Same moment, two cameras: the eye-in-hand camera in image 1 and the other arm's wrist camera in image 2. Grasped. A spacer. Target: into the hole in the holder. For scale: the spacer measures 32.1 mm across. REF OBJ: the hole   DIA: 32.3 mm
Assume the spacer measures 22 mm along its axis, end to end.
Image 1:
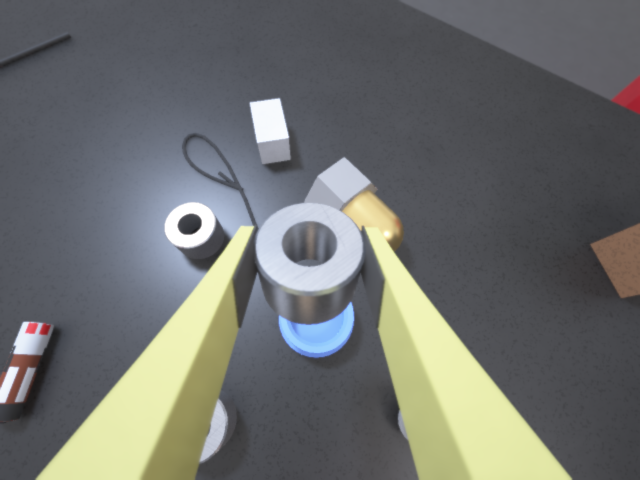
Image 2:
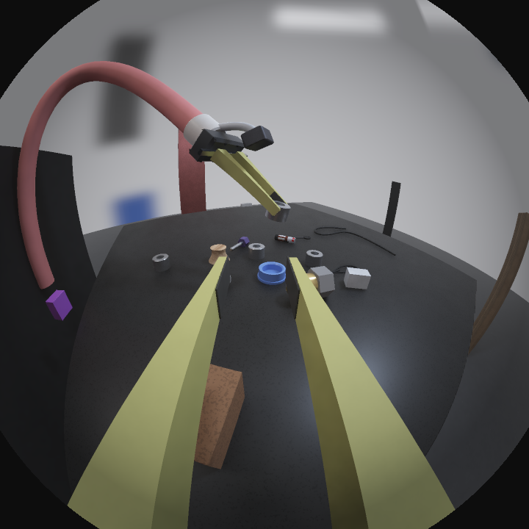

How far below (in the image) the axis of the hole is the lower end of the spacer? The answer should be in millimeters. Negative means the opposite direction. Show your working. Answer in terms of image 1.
Lower end at (309, 279), hole at (317, 313)
Gap along the axis ≈ 80.5 mm
Pushed straight in, it lands at (308, 314)
Its miss has a component of 0.6 px down in the image
Scale that way ≈ 1.74 px/mm
Offset = 0.6 / 1.74 = 0.3 mm
So: +0.3
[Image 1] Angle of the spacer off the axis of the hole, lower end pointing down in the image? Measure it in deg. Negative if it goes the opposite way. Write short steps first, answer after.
Lower end at (309, 279)
20 mm back along its center line: (309, 246)
If it were straight, that would be at (309, 260)
The difference has a component of 15.2 px up in the image
At about 3.31 px/mm, that's 15.2 / 3.31 = 4.6 mm
Its tail end leans asin(4.6 / 20) = 13° that way, so its lower end points down in the image
So: +13
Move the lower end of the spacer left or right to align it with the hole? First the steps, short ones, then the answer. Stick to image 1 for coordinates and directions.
Lower end at (309, 279), hole at (317, 313)
Gap along the axis ≈ 80.5 mm
Pushed straight in, it lands at (308, 314)
Its miss has a component of 8.2 px left
Scale that way ≈ 1.71 px/mm
Offset = 8.2 / 1.71 = 4.8 mm
So: Right
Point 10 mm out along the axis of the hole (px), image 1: (317, 311)
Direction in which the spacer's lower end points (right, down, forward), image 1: [-0.03, 0.58, 0.81]
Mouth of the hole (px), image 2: (272, 267)
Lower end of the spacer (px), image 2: (275, 217)
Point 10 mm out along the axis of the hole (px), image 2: (272, 262)
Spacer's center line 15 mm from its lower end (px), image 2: (278, 208)
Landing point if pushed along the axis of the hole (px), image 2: (273, 266)
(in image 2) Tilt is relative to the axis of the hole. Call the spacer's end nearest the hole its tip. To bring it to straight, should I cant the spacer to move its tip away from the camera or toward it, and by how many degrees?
Tip toward the camera, 5°
